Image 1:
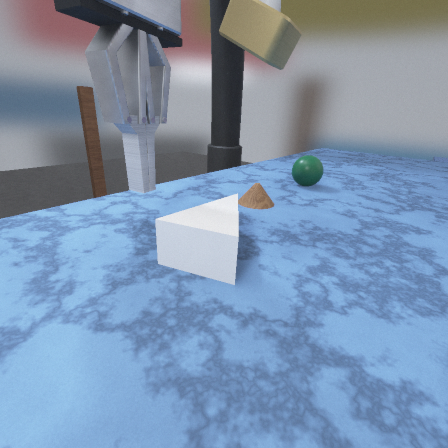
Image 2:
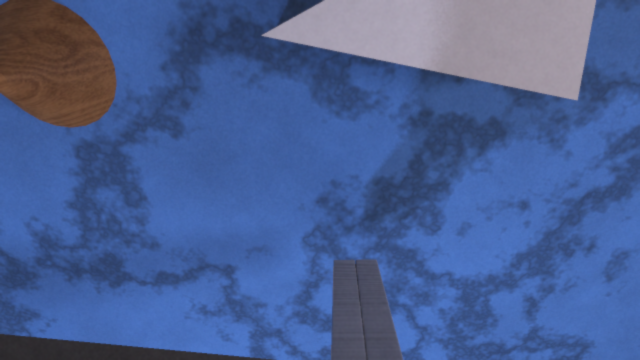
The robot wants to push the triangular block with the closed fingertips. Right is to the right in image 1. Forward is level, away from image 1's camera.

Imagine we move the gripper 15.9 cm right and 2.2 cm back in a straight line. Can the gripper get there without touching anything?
No
